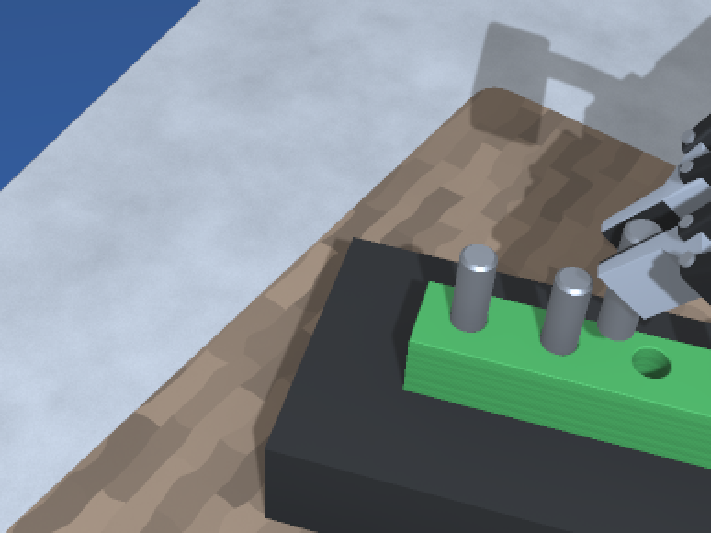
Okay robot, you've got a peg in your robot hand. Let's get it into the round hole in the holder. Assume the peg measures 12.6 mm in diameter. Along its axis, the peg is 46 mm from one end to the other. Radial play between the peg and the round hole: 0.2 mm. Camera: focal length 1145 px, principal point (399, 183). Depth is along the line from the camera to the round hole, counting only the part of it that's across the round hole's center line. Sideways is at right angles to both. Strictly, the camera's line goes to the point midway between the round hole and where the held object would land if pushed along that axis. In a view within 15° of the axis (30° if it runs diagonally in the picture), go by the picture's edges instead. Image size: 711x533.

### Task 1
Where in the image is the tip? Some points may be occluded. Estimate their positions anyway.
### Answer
(615, 328)
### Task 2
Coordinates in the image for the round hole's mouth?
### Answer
(651, 362)
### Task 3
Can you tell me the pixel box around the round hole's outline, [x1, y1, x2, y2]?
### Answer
[632, 347, 671, 377]
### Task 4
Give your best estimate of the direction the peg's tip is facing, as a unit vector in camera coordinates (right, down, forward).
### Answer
[-0.07, 0.74, 0.67]
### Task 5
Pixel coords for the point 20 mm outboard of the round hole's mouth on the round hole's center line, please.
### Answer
(665, 323)
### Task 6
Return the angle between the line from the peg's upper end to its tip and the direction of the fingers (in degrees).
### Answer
41
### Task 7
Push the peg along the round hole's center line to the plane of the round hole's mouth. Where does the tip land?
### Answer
(608, 351)
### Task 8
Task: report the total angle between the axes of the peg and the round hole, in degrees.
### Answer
0
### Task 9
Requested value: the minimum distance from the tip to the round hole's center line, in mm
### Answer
14.8
